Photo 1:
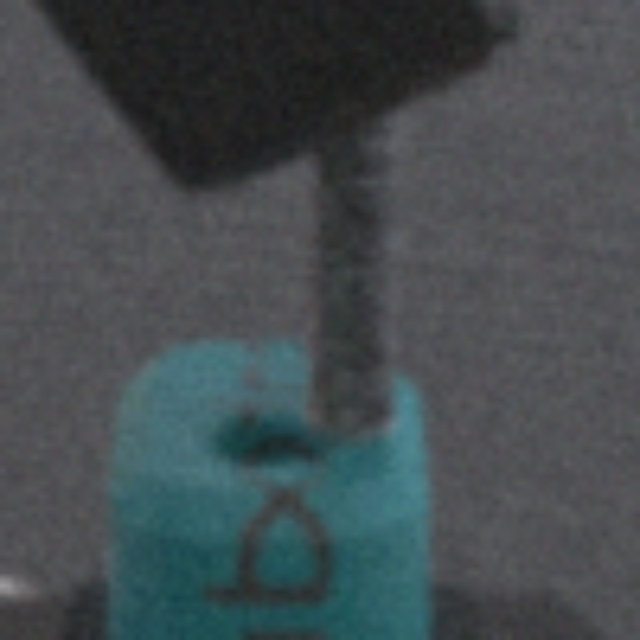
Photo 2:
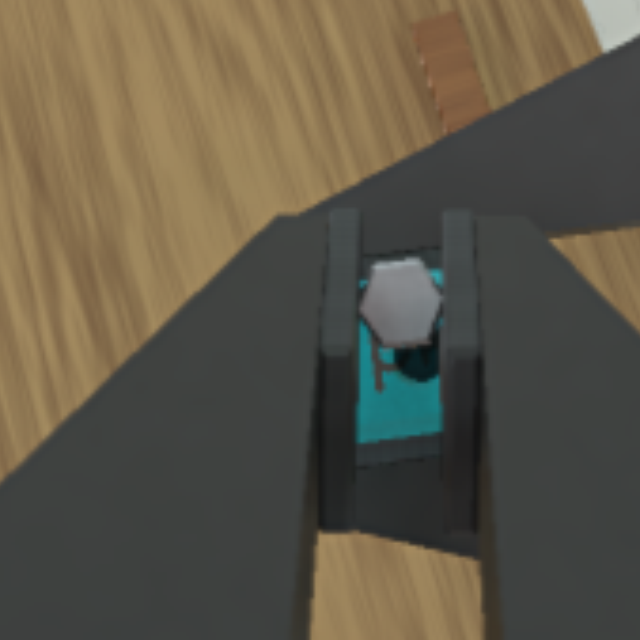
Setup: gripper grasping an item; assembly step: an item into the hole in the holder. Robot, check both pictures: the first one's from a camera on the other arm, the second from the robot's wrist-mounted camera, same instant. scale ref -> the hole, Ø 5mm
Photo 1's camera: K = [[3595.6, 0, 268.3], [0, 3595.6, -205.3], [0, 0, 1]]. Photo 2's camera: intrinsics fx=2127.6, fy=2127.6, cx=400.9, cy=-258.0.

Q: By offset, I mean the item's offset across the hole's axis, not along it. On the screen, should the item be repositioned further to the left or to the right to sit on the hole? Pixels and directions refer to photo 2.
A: It should be repositioned further to the right.

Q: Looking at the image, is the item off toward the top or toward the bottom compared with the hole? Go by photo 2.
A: It's off toward the top of the image.
